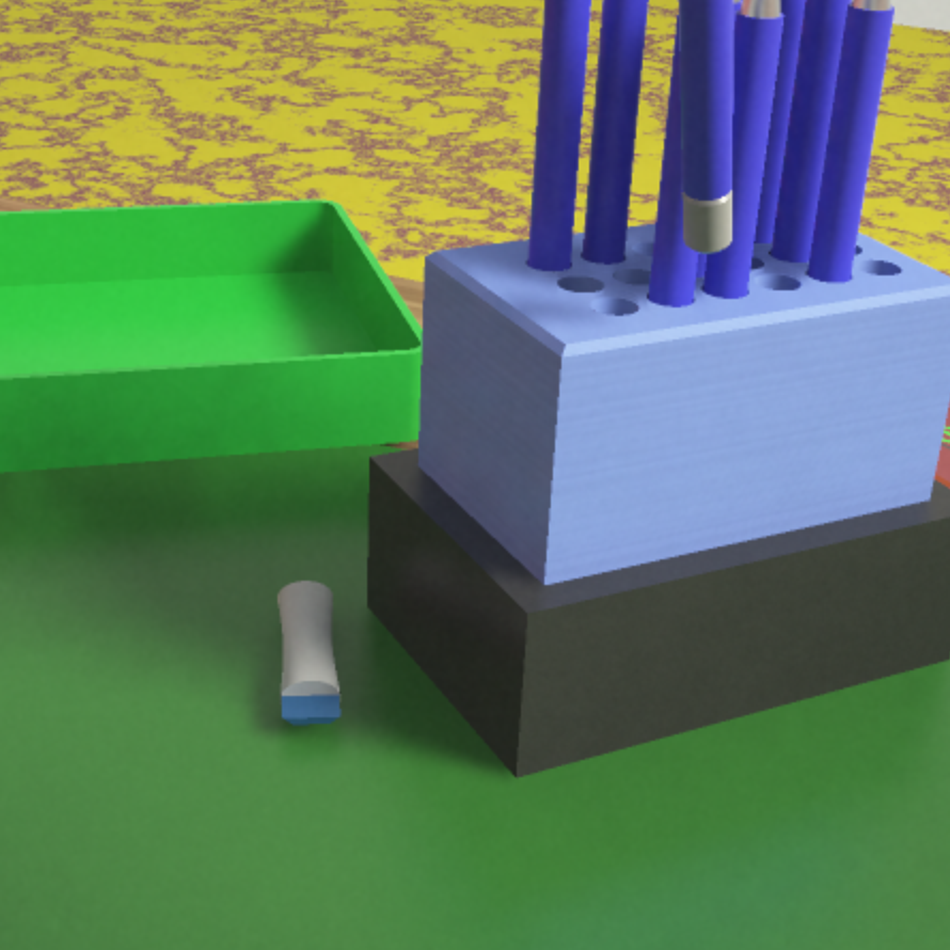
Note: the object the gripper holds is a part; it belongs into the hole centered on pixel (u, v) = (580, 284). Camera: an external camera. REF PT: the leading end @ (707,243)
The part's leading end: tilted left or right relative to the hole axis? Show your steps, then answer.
Leading end at (707,243)
30 mm back along its center line: (706,80)
If it were straight, that would be at (729,60)
The difference has a component of 22.6 px left
At about 6.42 px/mm, that's 22.6 / 6.42 = 3.5 mm
Its rear end leans asin(3.5 / 30) = 7° that way, so its leading end points right
So: right

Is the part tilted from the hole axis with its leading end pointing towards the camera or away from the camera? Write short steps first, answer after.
If it were straight, the part would be seen about 72° from end-on
It's seen about 56° from end-on
Its rear end leans 72 - 56 = 16° towards the camera, so its leading end points away from the camera
So: away

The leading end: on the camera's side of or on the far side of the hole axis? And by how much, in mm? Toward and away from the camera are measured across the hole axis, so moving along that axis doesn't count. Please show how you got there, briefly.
Leading end at (707,243), hole at (580,284)
Gap along the axis ≈ 16.1 mm
Pushed straight in, it lands at (697,333)
Its miss has a component of 39.0 px towards the camera
Scale that way ≈ 2.0 px/mm
Offset = 39.0 / 2.0 = 19.5 mm
So: camera's side, 19.5 mm

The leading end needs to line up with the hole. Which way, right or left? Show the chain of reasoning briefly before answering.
Leading end at (707,243), hole at (580,284)
Gap along the axis ≈ 16.1 mm
Pushed straight in, it lands at (697,333)
Its miss has a component of 120.5 px right
Scale that way ≈ 5.65 px/mm
Offset = 120.5 / 5.65 = 21.3 mm
So: left
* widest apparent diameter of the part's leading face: 37 px
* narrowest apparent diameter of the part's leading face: 21 px
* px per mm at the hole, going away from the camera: 1.9
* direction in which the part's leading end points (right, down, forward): [0.11, 0.69, 0.71]
